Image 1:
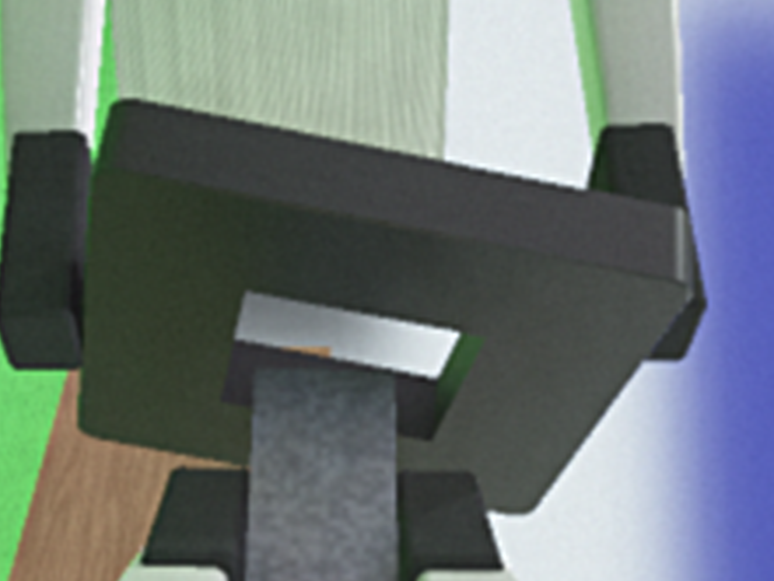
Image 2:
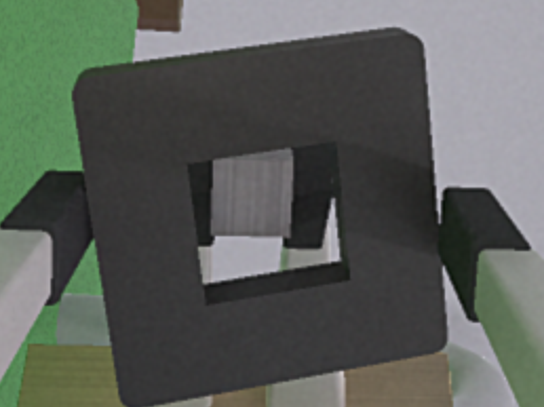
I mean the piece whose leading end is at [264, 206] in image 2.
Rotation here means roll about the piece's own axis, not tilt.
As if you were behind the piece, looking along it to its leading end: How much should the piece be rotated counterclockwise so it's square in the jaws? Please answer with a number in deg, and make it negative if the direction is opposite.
-9
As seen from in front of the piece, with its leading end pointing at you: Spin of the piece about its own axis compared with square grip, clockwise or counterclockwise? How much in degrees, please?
9 degrees clockwise
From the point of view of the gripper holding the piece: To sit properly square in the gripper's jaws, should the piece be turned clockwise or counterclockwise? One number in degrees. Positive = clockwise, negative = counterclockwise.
9
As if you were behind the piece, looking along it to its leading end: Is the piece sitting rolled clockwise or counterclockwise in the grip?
counterclockwise
